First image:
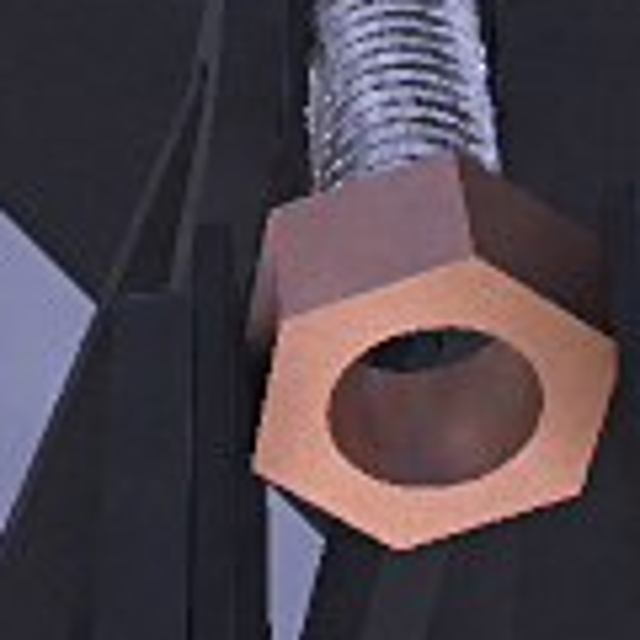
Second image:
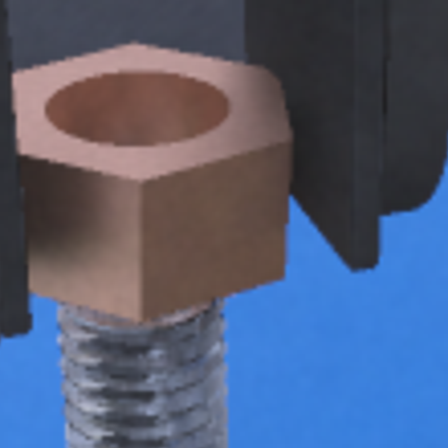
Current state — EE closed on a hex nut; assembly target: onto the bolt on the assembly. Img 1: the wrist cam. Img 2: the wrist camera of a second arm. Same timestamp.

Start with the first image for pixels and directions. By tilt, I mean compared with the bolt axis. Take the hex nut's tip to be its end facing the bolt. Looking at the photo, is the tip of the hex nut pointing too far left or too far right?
It's pointing too far left.
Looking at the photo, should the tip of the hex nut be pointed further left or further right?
It should be pointed further right.
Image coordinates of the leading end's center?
[415, 294]
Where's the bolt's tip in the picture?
[413, 262]
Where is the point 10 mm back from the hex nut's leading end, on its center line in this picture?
[434, 407]
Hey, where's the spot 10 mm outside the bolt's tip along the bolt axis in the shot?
[423, 373]
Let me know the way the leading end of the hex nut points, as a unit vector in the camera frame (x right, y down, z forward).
[-0.04, -0.62, 0.78]
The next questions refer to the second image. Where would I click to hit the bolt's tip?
[138, 282]
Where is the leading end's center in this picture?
[136, 245]
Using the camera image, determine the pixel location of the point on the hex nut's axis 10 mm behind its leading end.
[137, 110]
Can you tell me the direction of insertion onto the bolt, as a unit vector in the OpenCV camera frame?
[0.10, 0.82, 0.56]
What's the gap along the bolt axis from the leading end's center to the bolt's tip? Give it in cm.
0.29 cm
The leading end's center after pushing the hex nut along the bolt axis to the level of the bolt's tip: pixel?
[138, 282]
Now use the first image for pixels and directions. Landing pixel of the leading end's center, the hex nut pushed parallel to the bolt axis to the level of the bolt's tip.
[413, 263]
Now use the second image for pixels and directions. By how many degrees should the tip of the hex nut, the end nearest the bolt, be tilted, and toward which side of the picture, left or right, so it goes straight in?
3° to the right
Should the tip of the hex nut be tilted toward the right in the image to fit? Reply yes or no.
yes
